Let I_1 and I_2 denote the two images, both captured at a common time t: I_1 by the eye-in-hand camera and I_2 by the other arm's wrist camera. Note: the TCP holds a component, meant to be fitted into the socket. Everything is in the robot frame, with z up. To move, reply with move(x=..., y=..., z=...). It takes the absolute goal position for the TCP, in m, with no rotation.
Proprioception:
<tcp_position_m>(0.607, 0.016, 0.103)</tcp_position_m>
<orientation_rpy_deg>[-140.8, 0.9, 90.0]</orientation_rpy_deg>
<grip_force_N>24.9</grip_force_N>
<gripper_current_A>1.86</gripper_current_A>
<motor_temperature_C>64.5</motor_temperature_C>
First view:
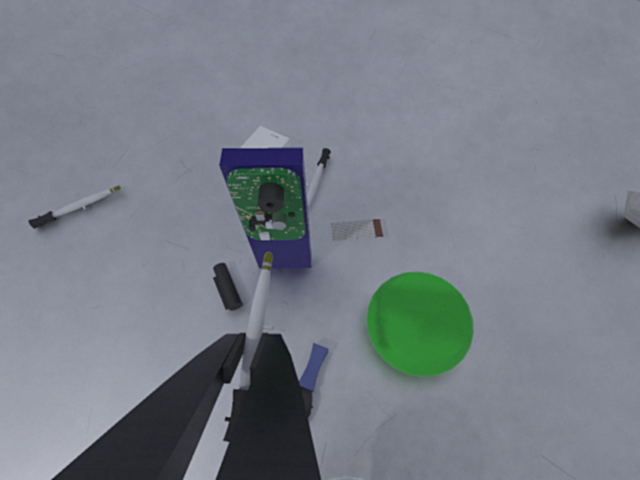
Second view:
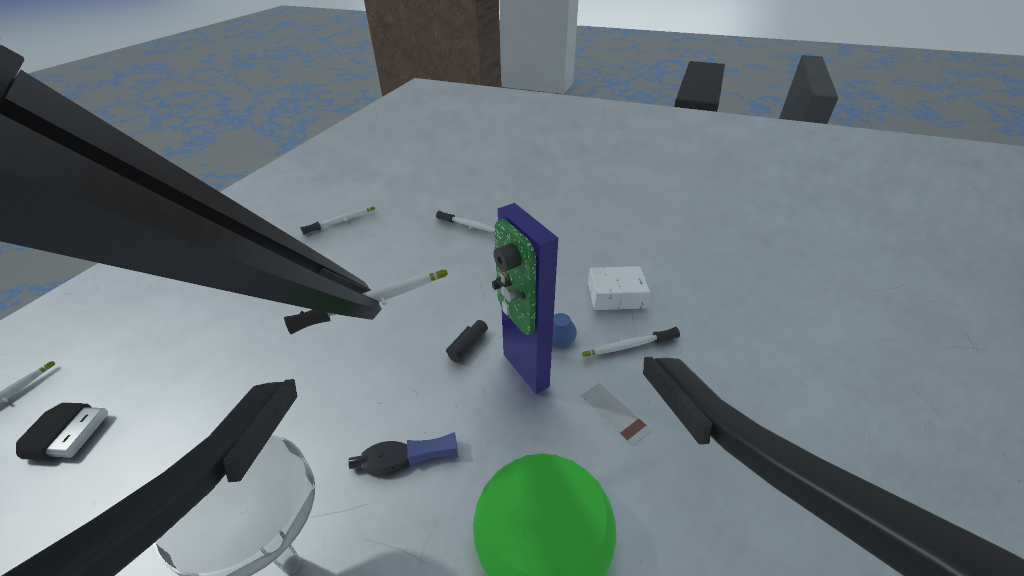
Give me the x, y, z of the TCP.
(0.607, 0.016, 0.103)
